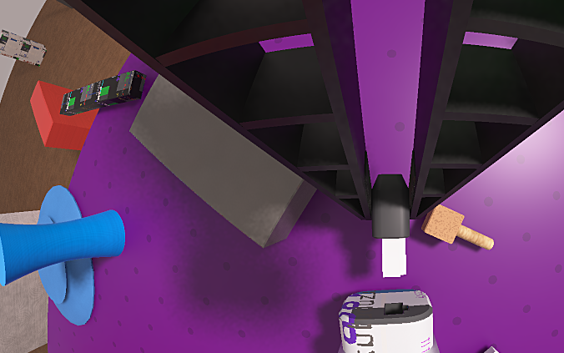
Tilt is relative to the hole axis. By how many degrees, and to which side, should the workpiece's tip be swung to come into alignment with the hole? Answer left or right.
2 degrees, right
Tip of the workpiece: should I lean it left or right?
Right.
